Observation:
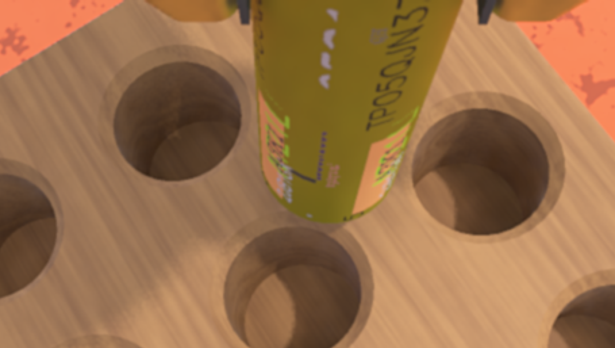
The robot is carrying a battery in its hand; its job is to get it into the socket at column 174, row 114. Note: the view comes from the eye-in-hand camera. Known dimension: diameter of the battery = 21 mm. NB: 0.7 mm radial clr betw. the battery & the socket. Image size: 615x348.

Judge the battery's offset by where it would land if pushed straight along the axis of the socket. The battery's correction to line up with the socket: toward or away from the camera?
Away
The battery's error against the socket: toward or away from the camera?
Toward
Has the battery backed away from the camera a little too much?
No
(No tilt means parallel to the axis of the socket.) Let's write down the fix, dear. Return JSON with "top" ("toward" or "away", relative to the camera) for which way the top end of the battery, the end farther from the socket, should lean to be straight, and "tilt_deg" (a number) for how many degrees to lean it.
{"top": "away", "tilt_deg": 3}
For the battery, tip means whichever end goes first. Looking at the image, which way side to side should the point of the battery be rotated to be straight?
Right
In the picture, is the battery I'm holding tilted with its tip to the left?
Yes
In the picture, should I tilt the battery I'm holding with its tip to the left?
No
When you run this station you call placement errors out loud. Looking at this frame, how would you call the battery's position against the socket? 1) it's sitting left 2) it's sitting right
2
